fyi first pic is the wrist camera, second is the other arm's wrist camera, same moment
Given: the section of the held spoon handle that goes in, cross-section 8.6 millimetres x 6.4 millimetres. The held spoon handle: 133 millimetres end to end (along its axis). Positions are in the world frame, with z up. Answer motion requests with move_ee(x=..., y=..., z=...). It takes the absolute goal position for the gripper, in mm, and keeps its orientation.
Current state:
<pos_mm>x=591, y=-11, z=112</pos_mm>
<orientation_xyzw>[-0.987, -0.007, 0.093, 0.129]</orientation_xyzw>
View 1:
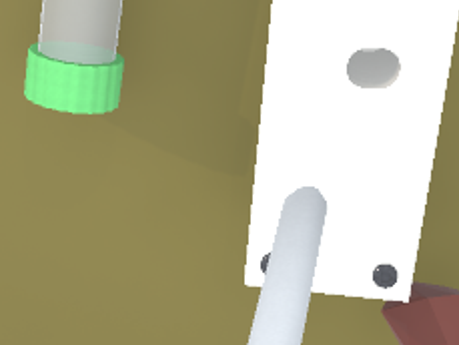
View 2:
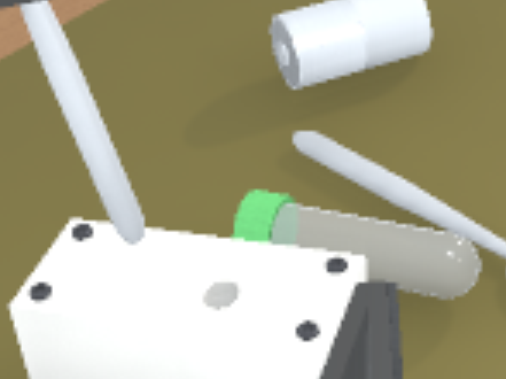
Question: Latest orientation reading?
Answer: [-0.987, -0.007, 0.093, 0.129]
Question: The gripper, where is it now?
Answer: x=591, y=-11, z=112
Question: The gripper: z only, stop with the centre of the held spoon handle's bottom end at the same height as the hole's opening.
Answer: move_ee(x=591, y=-11, z=107)
